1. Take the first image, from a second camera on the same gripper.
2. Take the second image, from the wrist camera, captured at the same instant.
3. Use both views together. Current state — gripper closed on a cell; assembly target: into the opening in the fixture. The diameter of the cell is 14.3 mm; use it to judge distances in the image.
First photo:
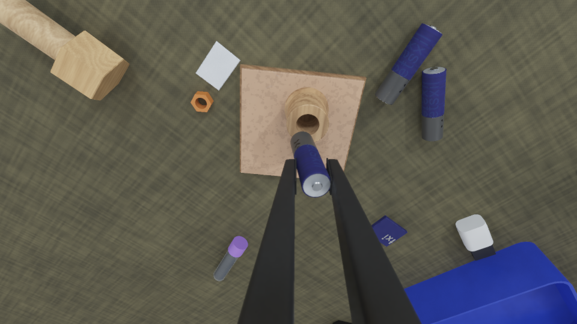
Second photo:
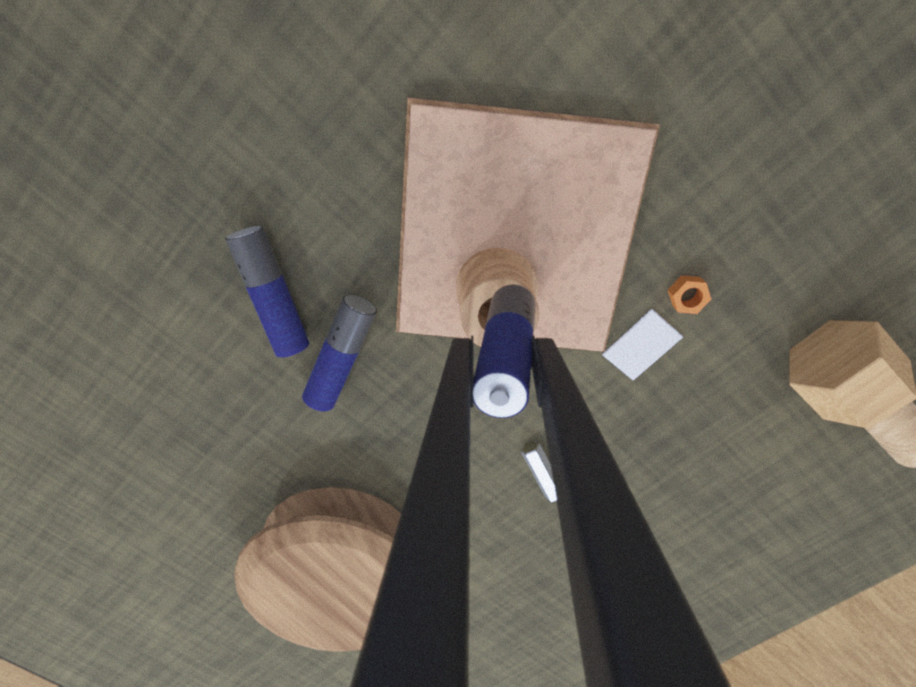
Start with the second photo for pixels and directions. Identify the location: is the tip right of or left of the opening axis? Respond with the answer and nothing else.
right
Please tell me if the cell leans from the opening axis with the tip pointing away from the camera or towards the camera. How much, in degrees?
towards, 2.6 degrees
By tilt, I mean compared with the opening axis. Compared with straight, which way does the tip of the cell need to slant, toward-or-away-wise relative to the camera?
Away from the camera
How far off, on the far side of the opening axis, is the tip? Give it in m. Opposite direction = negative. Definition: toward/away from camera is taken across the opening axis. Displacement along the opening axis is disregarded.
-0.0071
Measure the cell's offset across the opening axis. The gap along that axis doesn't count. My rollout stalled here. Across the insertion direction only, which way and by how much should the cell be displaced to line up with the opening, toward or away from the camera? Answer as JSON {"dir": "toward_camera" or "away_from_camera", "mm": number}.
{"dir": "away_from_camera", "mm": 7.1}
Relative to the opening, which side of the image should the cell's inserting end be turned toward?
Left
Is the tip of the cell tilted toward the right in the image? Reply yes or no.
yes
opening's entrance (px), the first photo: (307, 124)
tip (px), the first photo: (301, 141)
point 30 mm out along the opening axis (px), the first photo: (309, 148)
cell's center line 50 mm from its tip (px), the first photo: (316, 185)
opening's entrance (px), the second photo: (499, 316)
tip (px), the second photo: (513, 304)
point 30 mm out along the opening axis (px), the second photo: (504, 358)
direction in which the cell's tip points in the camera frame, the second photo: [0.15, -0.51, 0.85]
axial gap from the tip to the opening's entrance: 0.0081 m
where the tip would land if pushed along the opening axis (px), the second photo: (511, 294)
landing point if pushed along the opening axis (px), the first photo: (301, 135)
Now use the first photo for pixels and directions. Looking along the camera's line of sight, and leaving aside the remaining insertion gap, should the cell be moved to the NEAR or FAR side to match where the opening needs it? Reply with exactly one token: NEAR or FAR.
NEAR
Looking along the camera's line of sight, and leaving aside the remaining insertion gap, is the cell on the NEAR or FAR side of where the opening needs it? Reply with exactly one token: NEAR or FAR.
FAR
